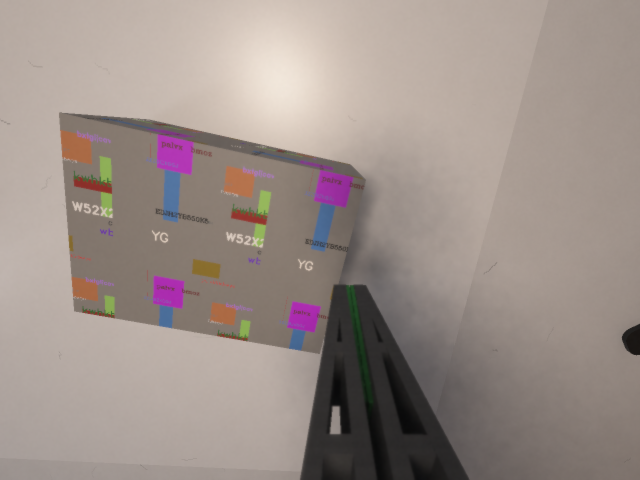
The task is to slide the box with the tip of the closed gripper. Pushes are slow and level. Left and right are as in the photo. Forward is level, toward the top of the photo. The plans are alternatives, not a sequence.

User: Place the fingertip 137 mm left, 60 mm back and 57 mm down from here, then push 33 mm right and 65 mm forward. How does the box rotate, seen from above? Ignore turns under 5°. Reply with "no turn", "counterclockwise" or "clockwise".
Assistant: clockwise

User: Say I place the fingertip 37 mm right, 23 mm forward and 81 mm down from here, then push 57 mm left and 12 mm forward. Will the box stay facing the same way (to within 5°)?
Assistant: No

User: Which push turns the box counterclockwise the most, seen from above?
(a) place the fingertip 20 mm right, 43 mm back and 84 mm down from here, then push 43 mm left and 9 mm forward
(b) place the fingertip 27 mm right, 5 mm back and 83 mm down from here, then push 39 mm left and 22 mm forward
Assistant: (b)

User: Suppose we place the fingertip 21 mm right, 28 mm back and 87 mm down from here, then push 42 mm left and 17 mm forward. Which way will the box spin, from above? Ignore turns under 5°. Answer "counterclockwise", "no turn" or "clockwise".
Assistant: no turn

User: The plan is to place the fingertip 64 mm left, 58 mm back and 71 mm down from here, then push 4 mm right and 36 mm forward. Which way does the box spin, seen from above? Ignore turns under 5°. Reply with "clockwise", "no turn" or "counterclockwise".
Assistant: no turn
